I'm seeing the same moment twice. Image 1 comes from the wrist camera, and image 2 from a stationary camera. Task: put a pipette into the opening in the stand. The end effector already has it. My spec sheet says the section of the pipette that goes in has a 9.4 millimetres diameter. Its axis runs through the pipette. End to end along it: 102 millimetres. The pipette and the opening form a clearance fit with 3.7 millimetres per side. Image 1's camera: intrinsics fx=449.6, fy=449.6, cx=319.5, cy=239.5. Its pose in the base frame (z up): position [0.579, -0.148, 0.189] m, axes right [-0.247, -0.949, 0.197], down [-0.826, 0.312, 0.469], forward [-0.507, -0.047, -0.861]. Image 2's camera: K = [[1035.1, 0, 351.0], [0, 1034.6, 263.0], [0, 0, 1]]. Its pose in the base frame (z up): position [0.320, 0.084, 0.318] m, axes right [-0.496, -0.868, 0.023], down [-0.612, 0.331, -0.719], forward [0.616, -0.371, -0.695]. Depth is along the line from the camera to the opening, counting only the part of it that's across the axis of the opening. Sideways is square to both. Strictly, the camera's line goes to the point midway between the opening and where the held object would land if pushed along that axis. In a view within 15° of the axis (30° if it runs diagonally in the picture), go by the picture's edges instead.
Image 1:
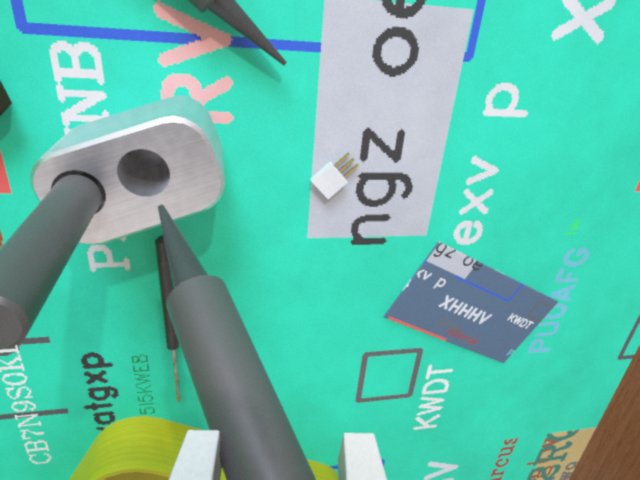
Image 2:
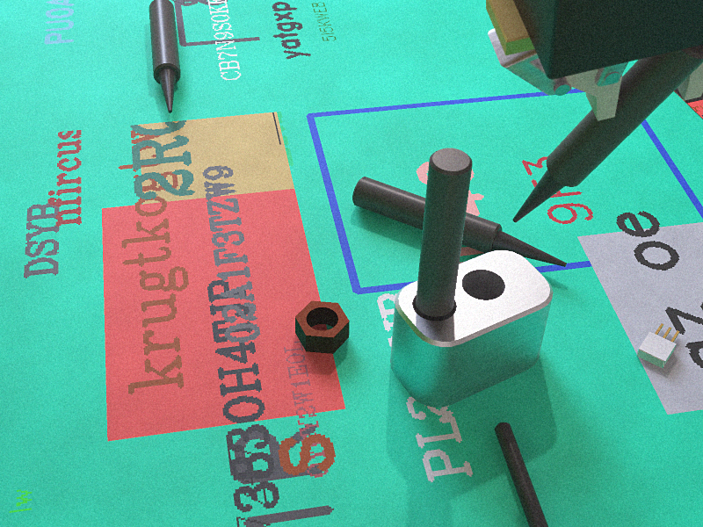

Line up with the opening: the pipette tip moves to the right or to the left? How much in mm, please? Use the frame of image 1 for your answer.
left, 7.7 mm
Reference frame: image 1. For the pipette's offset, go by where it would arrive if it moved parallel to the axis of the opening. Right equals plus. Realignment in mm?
-7.7 mm
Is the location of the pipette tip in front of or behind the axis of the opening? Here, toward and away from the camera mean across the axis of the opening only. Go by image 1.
in front
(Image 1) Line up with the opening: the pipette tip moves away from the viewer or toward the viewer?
away
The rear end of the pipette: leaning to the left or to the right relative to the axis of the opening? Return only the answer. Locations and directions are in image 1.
right
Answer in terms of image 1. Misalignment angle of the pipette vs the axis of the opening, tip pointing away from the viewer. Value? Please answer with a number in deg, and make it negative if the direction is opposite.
-9.8
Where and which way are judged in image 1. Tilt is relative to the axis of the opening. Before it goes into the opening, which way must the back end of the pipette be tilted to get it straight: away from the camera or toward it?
The back end must be tilted 9.8° toward the camera.
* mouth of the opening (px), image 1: (143, 173)
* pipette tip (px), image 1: (161, 207)
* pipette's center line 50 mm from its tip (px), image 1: (220, 353)
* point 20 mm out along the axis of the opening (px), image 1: (134, 196)
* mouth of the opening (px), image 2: (483, 284)
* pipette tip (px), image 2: (514, 220)
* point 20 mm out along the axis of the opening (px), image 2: (489, 246)
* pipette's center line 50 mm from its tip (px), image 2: (591, 141)
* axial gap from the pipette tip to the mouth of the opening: 30.8 mm
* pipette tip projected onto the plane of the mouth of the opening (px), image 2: (504, 279)
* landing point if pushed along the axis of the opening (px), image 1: (170, 170)
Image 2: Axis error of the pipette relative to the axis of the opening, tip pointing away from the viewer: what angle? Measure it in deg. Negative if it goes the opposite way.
9.1
